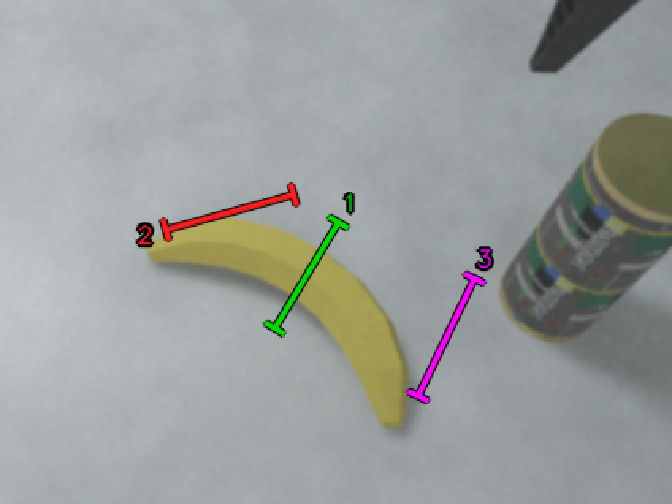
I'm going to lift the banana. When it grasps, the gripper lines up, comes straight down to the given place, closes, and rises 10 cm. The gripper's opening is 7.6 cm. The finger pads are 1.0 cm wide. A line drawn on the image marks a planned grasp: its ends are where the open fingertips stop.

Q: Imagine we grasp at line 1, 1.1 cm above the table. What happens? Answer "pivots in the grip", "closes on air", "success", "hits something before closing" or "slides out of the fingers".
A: success
